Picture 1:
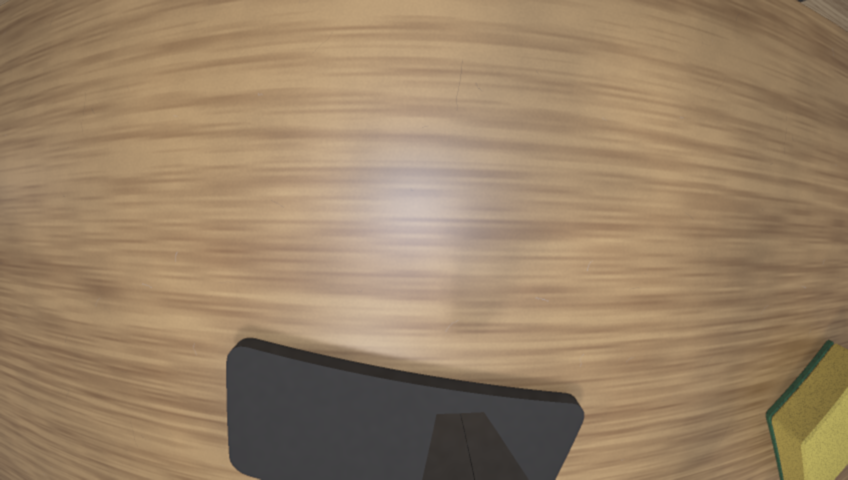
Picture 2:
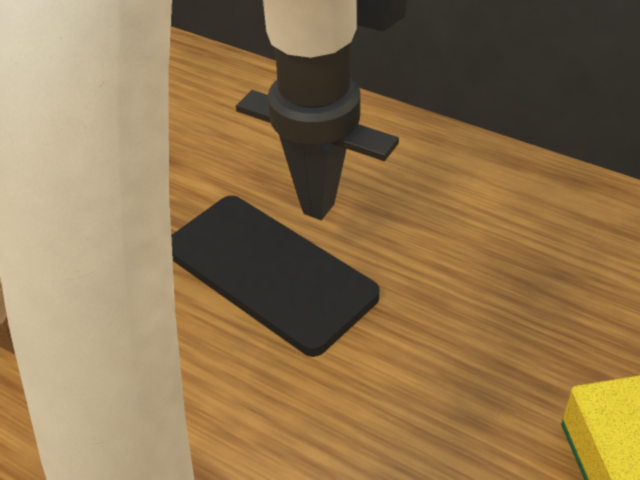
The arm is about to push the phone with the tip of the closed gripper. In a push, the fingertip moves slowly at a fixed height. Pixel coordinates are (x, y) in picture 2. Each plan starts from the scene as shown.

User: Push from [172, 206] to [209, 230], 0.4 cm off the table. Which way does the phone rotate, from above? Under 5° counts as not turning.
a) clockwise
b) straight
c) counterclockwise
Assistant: b

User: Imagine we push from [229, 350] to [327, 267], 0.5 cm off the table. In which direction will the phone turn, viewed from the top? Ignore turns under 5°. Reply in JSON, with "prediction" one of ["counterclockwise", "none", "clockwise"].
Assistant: {"prediction": "counterclockwise"}

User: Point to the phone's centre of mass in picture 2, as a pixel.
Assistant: [269, 269]
